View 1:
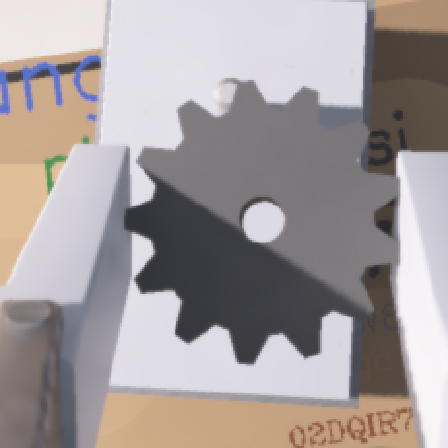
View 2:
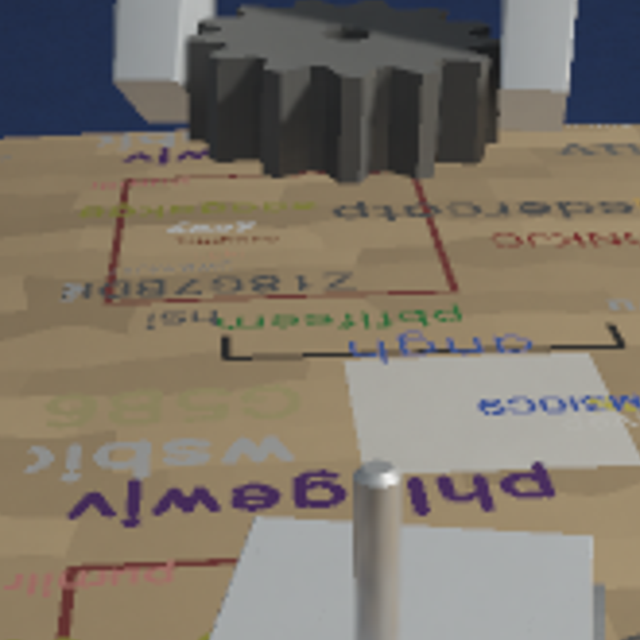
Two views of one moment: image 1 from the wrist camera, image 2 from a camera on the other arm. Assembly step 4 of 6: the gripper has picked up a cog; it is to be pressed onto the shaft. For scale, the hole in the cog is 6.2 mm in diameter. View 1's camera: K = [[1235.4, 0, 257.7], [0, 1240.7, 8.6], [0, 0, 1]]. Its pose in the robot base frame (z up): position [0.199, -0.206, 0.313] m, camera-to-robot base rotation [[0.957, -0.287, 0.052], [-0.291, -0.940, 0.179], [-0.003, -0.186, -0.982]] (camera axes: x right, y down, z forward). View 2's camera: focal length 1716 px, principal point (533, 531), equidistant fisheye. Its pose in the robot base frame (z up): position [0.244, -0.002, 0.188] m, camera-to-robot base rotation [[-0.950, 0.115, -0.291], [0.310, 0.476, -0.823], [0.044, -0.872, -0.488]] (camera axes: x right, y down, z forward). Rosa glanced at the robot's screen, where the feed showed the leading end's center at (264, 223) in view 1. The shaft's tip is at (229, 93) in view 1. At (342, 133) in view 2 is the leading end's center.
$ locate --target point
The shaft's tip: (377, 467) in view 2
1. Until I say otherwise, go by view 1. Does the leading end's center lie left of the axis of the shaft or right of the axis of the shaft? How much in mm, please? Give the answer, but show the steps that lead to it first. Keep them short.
Leading end at (264, 223), shaft at (229, 93)
Gap along the axis ≈ 34.4 mm
Pushed straight on, it lands at (263, 226)
Its miss has a component of 34.4 px right
Scale that way ≈ 5.7 px/mm
Offset = 34.4 / 5.7 = 6.0 mm
=> Right, 6.0 mm

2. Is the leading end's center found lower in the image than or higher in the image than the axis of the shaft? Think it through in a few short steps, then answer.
Leading end at (264, 223), shaft at (229, 93)
Gap along the axis ≈ 34.4 mm
Pushed straight on, it lands at (263, 226)
Its miss has a component of 133.3 px down in the image
Scale that way ≈ 5.76 px/mm
Offset = 133.3 / 5.76 = 23.1 mm
=> Lower

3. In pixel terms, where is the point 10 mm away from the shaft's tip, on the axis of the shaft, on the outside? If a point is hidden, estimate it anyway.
(228, 86)

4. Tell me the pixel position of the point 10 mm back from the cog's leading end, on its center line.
(262, 220)

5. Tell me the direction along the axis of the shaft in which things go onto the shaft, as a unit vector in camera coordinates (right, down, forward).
[0.00, 0.19, 0.98]

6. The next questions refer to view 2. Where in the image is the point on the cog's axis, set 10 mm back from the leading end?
(345, 55)

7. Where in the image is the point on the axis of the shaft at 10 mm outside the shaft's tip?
(377, 390)

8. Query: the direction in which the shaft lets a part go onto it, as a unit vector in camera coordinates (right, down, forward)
[-0.04, 0.87, 0.49]

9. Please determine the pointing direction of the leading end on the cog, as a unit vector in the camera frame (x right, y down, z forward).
[-0.07, 0.86, 0.51]

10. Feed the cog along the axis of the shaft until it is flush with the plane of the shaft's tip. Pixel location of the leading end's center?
(342, 385)
